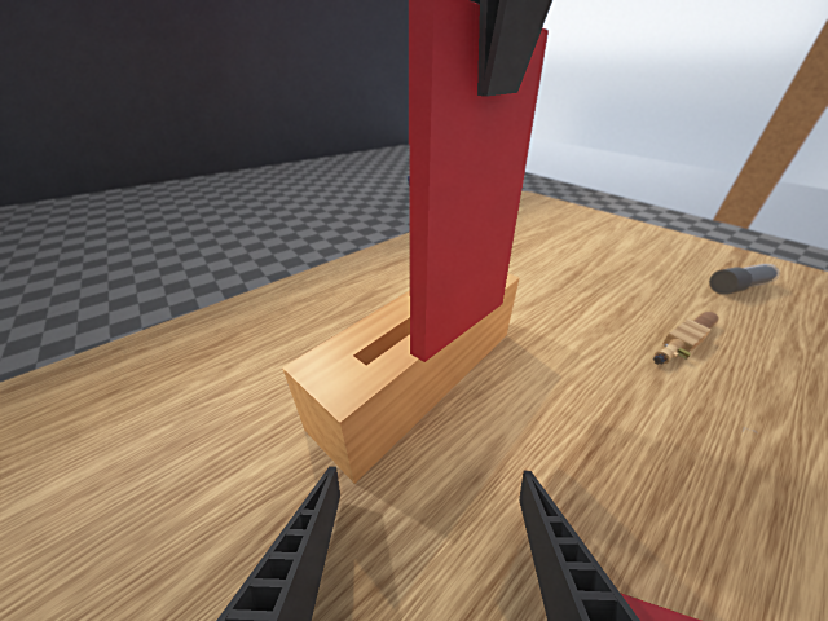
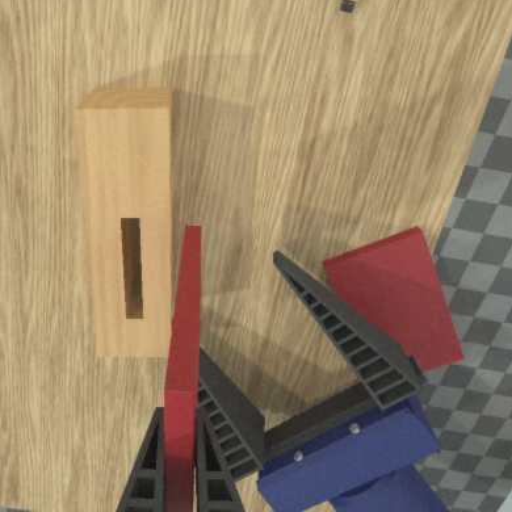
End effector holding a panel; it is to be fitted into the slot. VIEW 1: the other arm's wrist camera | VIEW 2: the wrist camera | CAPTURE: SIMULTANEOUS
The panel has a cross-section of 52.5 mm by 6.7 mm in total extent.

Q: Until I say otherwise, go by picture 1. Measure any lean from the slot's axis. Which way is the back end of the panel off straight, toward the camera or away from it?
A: Away from the camera, by 5°.

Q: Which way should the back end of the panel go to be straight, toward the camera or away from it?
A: Toward the camera, by 5°.

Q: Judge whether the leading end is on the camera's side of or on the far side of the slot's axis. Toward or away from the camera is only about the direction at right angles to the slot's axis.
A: Camera's side

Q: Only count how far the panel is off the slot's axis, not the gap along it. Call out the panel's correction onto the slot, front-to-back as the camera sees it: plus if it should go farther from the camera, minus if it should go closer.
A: +14 mm

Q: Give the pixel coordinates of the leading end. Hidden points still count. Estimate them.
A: [461, 326]

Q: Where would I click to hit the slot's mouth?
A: [405, 328]

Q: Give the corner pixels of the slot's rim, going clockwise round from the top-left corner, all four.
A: [352, 355], [435, 299], [448, 306], [366, 365]

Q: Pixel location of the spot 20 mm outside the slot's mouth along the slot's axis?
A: [404, 292]

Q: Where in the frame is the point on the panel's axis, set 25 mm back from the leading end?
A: [467, 268]

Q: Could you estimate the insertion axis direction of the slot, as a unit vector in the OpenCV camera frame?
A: [0.00, 0.80, 0.60]

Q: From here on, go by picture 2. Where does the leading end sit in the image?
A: [192, 282]

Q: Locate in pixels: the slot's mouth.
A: [132, 271]

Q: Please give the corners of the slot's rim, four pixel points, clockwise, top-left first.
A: [120, 218], [139, 218], [143, 319], [125, 318]

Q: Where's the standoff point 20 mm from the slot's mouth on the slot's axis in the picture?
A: [127, 297]

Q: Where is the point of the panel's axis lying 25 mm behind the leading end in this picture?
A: [190, 316]

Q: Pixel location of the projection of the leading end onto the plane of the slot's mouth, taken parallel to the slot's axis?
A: [192, 264]

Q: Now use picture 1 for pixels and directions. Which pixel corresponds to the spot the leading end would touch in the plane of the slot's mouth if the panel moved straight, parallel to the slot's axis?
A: [458, 352]

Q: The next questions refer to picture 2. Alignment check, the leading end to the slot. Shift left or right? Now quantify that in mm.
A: 27 mm left

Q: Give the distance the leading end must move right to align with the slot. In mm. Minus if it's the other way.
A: -27
